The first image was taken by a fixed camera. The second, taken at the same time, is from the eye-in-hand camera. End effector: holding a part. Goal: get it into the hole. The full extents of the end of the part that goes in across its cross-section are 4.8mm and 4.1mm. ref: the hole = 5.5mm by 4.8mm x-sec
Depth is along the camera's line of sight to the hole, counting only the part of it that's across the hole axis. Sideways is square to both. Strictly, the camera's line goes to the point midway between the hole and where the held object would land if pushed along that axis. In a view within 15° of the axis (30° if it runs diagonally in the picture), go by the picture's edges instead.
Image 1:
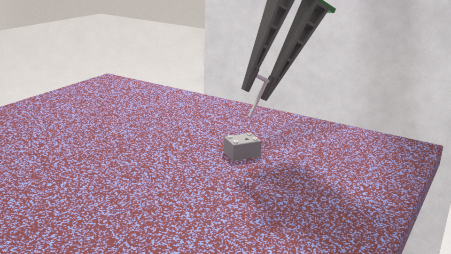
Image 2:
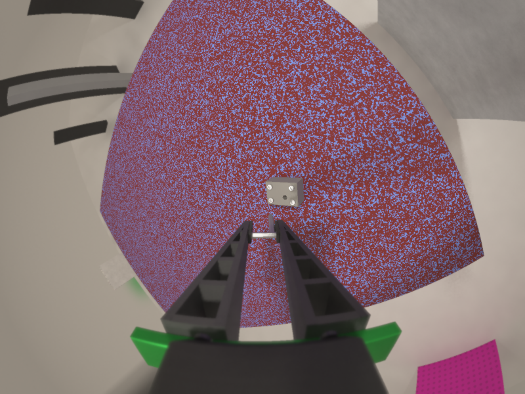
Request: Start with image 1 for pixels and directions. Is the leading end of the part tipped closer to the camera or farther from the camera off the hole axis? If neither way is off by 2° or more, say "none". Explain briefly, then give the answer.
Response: If it were straight, the part would be seen about 70° from end-on
It's seen about 90° from end-on
Its back end leans 90 - 70 = 20° farther from the camera, so its leading end points closer to the camera
Answer: closer
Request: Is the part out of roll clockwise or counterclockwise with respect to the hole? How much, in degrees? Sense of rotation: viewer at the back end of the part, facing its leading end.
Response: Hard to tell from this view: somewhere between 18° clockwise and 40° counterclockwise. A closer look or another angle would help.
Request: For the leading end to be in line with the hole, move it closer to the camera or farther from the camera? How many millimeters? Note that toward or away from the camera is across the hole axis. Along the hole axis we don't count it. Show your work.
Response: Image 1: leading end at (249, 117), hole at (246, 139)
Image 2: leading end at (270, 216), hole at (284, 197)
Let g be the gap along the axis, d the offset away from image 1's camera, and s the offset to the right in image 1
s ≈ 1.6 mm
In image 1 it looks 25.0 mm out along the axis: 0.92 g + 0.39 d = 25.0
In image 2 it looks 21.9 mm out along the axis: 0.51 g - 0.81 d - 0.3 s = 21.9
Solving: g = 30.7 mm, d = -8.3 mm
Answer: farther, 8.3 mm
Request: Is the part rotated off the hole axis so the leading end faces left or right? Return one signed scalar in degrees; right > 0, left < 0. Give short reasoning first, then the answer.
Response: Leading end at (249, 117)
30 mm back along its center line: (261, 92)
If it were straight, that would be at (250, 91)
The difference has a component of 10.2 px right
At about 0.9 px/mm, that's 10.2 / 0.9 = 11.3 mm
Its back end leans asin(11.3 / 30) = 22° that way, so its leading end points left
Answer: -22
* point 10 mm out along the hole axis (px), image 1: (247, 131)
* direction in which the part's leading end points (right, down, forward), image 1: [-0.43, 0.90, 0.04]
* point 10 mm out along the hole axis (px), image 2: (281, 200)
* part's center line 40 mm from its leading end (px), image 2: (272, 232)
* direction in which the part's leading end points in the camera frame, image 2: [-0.02, -0.23, 0.97]
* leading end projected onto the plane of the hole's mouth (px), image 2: (283, 204)
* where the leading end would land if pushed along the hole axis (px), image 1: (248, 142)
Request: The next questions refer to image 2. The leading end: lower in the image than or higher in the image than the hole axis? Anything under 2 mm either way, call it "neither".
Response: lower
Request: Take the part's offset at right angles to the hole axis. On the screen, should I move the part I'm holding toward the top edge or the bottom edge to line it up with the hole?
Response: top
